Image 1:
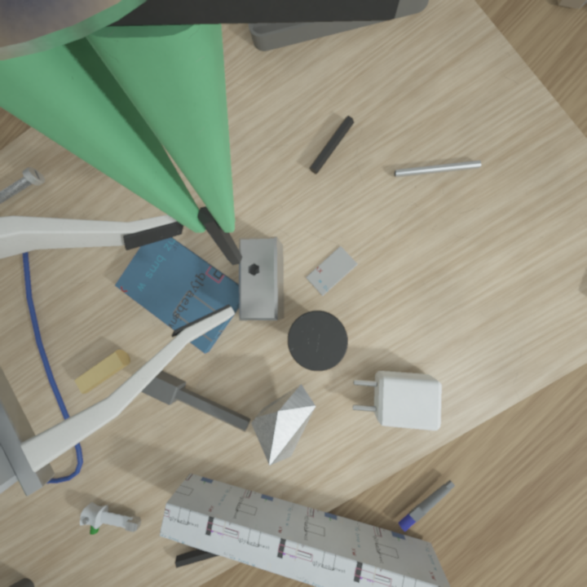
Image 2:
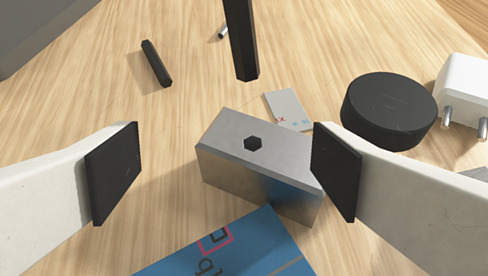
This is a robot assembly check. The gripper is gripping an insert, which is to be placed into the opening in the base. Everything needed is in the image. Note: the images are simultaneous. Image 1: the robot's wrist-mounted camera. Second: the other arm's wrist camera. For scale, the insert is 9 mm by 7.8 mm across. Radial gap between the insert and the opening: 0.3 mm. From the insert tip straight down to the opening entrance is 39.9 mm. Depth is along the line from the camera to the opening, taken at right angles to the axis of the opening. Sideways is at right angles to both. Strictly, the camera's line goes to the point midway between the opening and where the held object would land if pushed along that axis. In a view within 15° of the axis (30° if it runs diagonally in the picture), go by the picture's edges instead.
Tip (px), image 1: [235, 258]
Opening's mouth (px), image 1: [253, 269]
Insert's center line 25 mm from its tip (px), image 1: [224, 241]
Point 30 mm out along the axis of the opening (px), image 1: [241, 263]
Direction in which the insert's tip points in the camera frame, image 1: [0.02, 0.23, 0.97]
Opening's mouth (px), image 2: [252, 143]
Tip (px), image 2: [248, 75]
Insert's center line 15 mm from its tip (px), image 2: [242, 35]
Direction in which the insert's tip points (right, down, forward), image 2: [0.14, 0.73, 0.66]
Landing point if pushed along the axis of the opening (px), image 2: [249, 143]
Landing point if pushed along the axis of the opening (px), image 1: [252, 267]
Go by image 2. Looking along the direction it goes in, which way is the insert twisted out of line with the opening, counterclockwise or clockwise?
It's twisted 16° clockwise out of line.
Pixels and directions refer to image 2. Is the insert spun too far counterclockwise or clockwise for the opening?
Clockwise
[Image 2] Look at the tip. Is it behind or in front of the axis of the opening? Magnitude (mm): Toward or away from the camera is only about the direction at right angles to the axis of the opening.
0.3 mm in front
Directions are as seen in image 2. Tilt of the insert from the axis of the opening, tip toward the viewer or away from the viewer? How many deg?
9 degrees toward
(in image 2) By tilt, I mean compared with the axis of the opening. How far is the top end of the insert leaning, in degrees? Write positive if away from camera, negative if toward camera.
+9°
